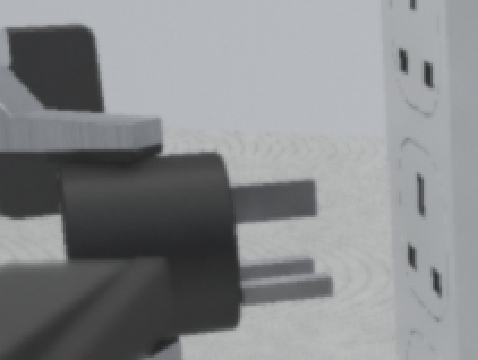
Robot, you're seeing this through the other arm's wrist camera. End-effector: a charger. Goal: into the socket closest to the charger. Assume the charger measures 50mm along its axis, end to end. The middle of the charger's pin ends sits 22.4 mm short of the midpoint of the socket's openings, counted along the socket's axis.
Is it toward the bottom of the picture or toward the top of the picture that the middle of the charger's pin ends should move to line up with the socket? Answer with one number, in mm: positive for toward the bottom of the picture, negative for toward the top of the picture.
1.7
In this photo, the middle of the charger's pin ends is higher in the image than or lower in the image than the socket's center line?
Higher
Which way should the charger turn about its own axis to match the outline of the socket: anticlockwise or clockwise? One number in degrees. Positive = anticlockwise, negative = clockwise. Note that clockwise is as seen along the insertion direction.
-5
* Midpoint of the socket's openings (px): (422, 228)
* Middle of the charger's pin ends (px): (318, 230)
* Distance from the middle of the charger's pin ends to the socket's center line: 1.7 mm
